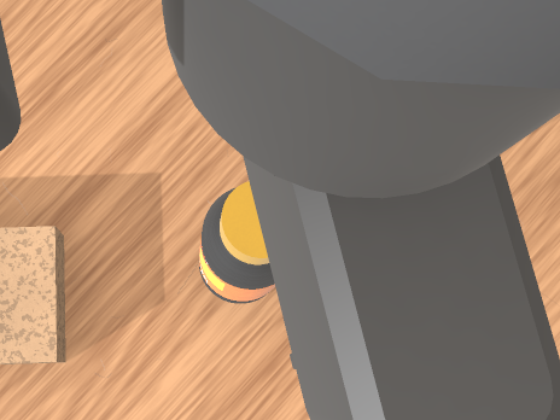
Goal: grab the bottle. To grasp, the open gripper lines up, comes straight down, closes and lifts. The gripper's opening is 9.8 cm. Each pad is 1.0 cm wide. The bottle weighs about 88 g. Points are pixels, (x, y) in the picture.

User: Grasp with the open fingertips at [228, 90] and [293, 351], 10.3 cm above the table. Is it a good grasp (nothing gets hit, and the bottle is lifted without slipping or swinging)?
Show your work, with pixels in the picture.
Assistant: Way in: clear.
The fingers overlap it by 1.0 cm from their tips.
Width at the pads: 2.7 cm
Once gripped, the pads press on it head-on.
Weight: about 88 g
Center of mass: [247, 246], 0.1 cm horizontally from the middle of where it's gripped
The pads can hold that.
Answer: Yes.
